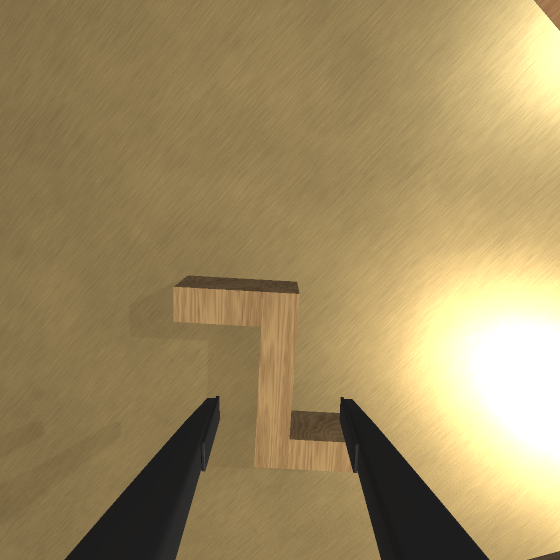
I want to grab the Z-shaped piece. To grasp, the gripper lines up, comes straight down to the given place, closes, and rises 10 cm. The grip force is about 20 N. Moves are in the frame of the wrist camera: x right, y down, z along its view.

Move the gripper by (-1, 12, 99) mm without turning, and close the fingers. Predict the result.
It's held firmly, and lifts cleanly.

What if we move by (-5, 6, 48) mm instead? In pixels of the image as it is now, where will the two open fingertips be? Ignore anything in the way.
(224, 386) and (313, 387)

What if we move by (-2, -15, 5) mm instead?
(216, 363) and (332, 364)

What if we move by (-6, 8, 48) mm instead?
(223, 390) and (312, 391)

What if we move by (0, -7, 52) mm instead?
(236, 358) and (323, 359)

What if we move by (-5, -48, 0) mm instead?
(206, 272) and (326, 273)

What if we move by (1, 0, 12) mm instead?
(226, 397) and (337, 398)

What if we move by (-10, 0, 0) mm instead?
(192, 407) and (312, 408)
